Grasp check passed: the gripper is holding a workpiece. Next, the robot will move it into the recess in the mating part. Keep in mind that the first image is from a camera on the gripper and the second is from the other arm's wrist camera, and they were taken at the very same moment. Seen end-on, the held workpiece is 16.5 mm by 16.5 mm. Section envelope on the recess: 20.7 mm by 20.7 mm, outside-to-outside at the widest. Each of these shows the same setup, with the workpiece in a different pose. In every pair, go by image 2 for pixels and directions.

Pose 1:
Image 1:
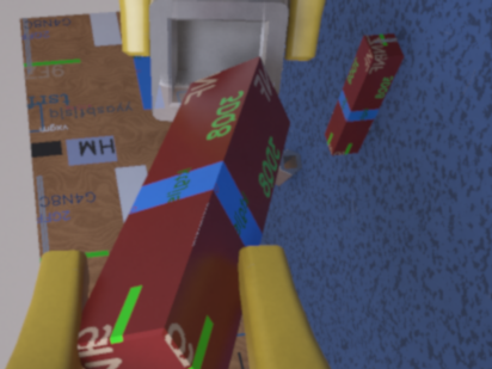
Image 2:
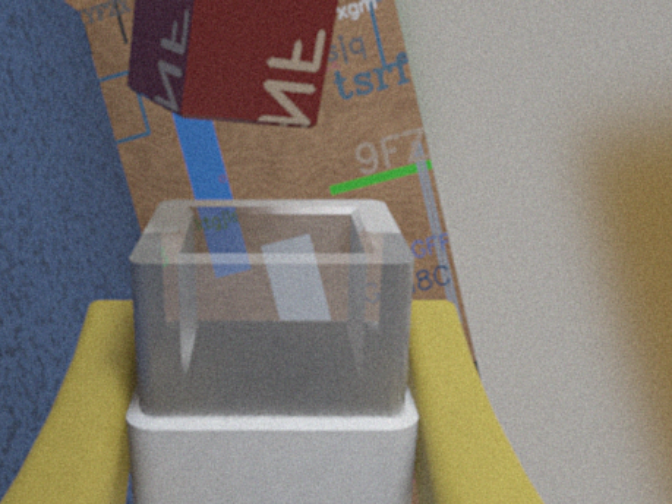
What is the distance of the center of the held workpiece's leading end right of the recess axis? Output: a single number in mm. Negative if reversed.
-6.1

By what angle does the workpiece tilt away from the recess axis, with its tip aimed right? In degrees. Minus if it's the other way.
-9

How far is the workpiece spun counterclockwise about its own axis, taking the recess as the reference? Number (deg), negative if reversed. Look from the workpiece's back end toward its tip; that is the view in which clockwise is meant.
+29

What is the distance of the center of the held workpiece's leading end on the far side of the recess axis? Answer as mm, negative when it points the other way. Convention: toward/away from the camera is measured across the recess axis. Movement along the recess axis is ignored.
+1.0

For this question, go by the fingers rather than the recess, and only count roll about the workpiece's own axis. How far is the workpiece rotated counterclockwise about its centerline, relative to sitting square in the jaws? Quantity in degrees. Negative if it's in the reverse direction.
+28

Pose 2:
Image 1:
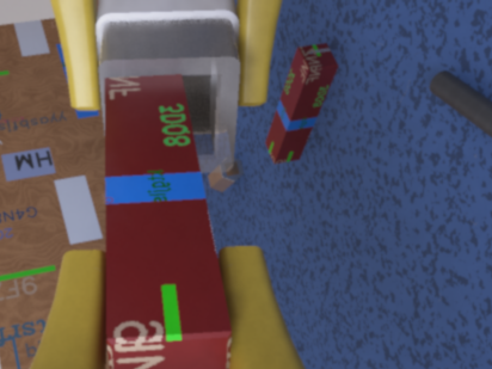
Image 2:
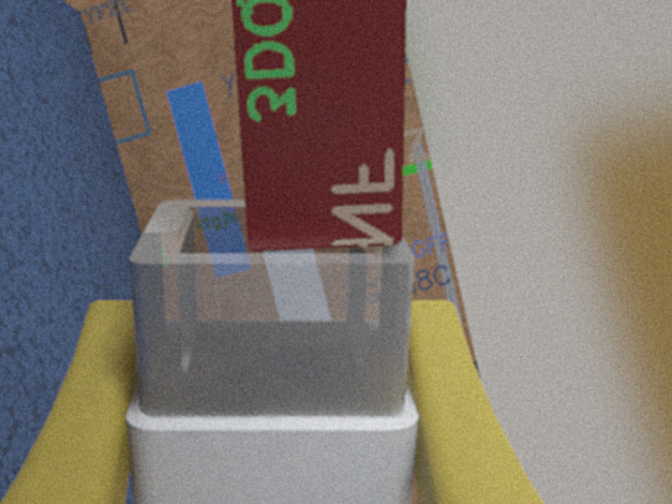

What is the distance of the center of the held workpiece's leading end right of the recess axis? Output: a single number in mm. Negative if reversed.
+5.7

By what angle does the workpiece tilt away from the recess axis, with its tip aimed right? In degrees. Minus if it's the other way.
+3

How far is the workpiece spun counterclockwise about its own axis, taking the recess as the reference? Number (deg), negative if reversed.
0

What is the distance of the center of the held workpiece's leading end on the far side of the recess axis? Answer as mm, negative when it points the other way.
-3.4

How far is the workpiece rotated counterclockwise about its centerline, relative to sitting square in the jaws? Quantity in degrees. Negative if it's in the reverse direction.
0

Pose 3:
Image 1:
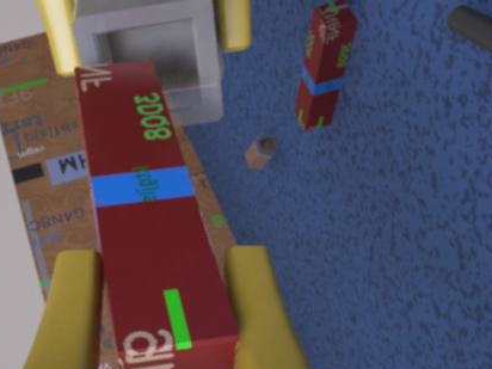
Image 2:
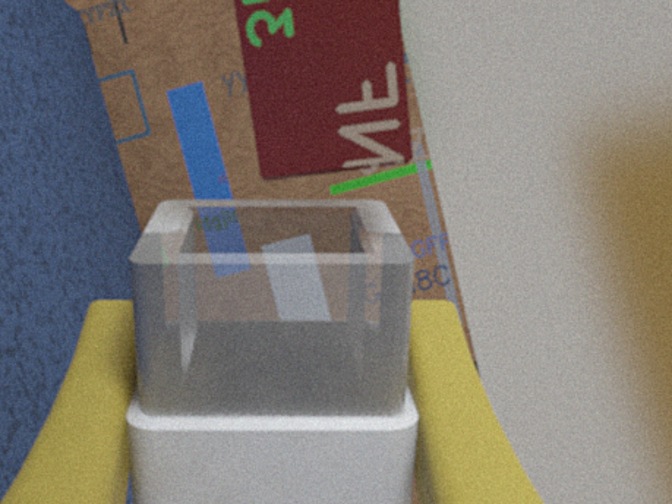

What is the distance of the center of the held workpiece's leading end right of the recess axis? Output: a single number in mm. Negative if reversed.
+8.0

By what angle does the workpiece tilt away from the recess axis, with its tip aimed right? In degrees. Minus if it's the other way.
+9

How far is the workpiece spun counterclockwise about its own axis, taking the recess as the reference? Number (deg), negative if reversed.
-8

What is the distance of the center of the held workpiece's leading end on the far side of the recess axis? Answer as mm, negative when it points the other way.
+0.4

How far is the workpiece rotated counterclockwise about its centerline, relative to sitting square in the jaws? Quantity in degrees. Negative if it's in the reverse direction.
0

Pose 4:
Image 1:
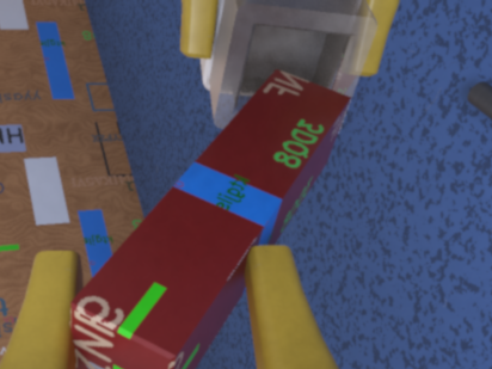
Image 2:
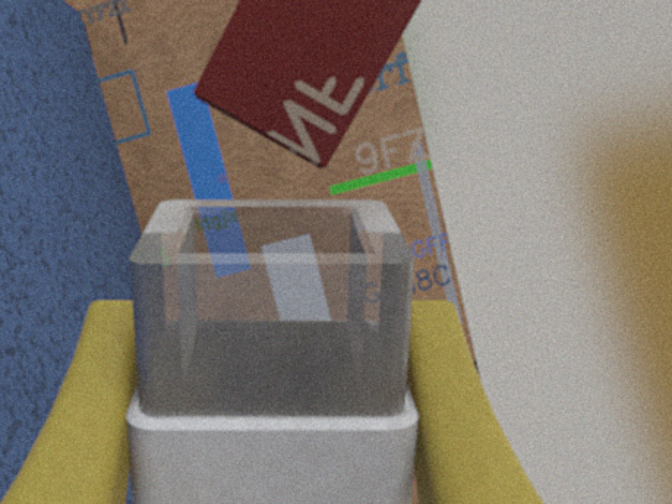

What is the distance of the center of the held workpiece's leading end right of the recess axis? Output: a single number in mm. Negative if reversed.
-1.5

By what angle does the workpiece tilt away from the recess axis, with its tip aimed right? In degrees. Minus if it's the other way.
-29

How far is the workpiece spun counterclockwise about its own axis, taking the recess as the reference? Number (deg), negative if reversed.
0

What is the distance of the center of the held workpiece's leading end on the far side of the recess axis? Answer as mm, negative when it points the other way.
+2.5

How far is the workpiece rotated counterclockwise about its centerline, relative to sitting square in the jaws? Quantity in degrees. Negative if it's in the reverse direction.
-9

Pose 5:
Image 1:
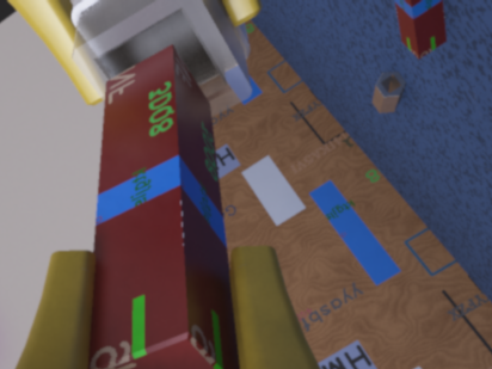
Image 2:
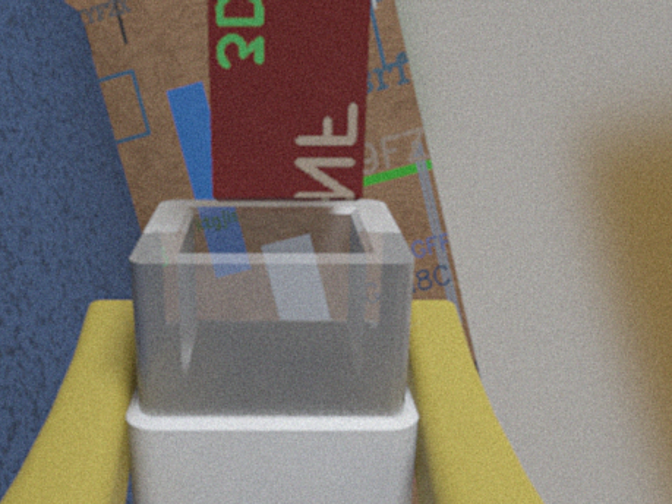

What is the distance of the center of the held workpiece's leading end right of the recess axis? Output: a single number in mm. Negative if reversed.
+1.7

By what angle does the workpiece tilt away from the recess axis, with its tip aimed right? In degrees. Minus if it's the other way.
0

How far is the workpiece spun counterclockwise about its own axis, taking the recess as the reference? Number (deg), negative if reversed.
0

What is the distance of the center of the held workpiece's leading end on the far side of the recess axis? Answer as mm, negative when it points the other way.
+0.5

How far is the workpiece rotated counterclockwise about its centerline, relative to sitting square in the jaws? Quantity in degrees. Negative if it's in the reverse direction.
+30
